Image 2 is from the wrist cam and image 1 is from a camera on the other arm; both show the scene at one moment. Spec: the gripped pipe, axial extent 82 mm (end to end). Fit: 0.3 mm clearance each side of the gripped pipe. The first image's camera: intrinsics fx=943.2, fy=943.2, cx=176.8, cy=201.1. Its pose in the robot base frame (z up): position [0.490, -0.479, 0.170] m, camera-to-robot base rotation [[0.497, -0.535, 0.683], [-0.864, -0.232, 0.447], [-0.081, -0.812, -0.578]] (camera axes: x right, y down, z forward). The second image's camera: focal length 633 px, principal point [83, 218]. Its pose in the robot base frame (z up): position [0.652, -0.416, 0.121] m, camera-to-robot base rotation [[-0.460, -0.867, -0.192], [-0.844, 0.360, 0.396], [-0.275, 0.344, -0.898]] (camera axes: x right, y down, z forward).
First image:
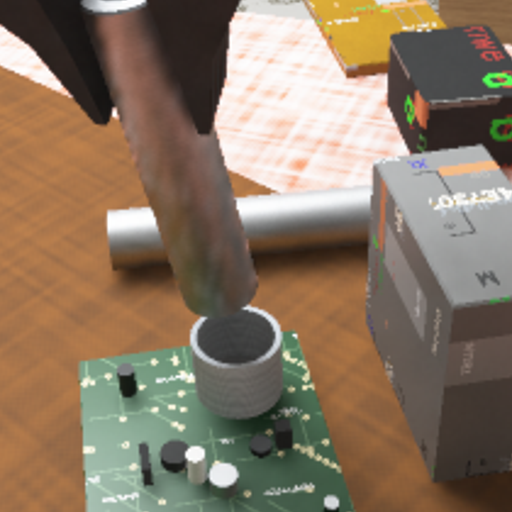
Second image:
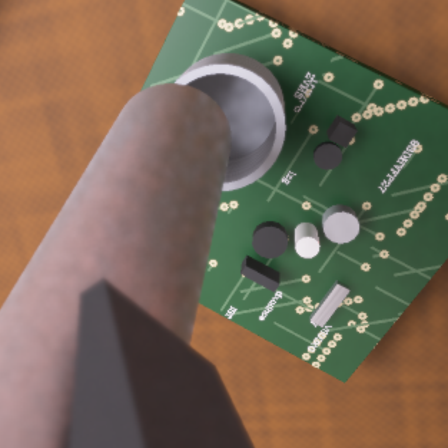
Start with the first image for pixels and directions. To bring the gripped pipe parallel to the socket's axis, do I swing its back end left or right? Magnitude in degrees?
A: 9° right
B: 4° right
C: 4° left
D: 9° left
A
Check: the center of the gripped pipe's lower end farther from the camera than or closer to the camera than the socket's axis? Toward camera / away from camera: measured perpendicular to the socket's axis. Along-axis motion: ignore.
farther
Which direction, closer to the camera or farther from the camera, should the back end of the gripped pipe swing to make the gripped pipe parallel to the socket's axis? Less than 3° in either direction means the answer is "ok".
farther
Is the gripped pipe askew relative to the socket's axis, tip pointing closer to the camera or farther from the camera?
farther
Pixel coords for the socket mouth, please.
[235, 335]
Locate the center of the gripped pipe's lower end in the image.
[220, 288]
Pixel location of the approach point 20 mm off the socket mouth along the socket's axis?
[231, 271]
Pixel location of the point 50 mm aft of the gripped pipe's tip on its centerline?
[167, 122]
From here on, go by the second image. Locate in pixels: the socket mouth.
[218, 130]
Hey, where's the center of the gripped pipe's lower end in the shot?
[172, 139]
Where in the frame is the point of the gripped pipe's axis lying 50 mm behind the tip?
[84, 360]
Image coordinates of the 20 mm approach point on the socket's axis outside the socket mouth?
[206, 161]
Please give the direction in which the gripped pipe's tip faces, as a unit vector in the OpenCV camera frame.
[0.28, -0.51, 0.81]
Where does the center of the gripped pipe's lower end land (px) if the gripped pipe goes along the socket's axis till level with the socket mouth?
[181, 125]
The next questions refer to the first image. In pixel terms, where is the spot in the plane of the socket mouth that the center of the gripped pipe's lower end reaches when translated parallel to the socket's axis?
[222, 320]
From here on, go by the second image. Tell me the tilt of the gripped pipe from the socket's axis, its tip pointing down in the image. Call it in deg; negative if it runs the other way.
-11
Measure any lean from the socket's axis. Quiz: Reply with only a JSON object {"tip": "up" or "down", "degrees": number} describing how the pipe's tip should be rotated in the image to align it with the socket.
{"tip": "down", "degrees": 11}
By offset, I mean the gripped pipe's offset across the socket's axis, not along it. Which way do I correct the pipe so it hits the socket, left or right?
right
